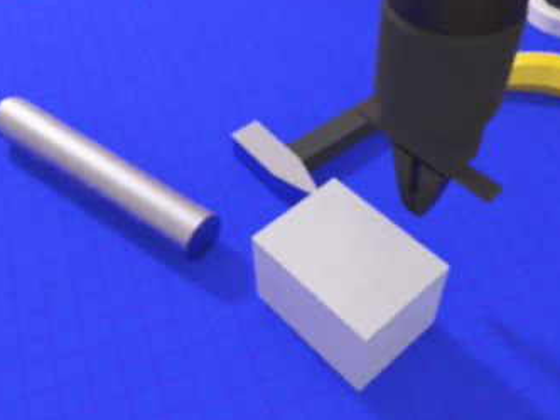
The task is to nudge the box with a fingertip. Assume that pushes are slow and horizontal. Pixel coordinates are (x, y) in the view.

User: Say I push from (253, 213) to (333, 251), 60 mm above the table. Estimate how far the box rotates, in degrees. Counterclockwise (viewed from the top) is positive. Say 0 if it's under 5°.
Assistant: 0
